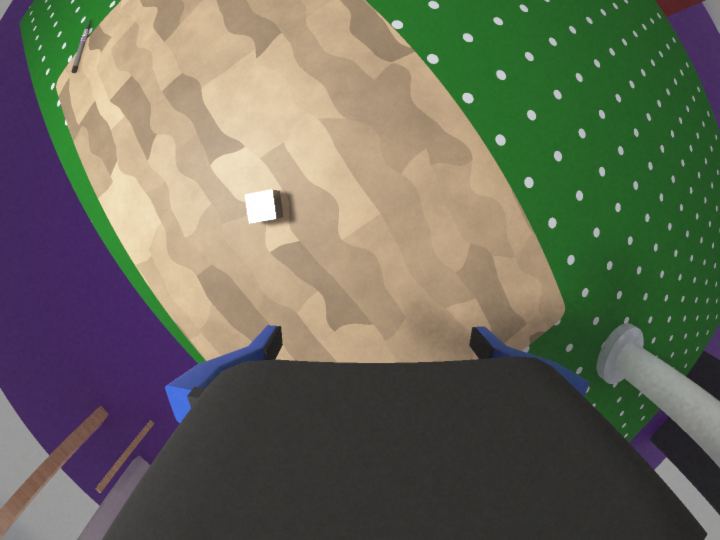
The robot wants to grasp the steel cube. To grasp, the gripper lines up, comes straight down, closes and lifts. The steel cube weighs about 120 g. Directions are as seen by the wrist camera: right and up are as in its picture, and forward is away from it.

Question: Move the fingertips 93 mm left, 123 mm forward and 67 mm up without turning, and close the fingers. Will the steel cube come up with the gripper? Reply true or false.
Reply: false

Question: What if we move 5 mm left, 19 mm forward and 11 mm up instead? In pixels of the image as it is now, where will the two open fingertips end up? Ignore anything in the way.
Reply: (281, 307) and (449, 309)

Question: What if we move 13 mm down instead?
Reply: (283, 362) and (468, 361)

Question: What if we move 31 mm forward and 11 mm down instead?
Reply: (296, 342) and (450, 343)

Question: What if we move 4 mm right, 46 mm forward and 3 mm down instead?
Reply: (307, 323) and (450, 324)
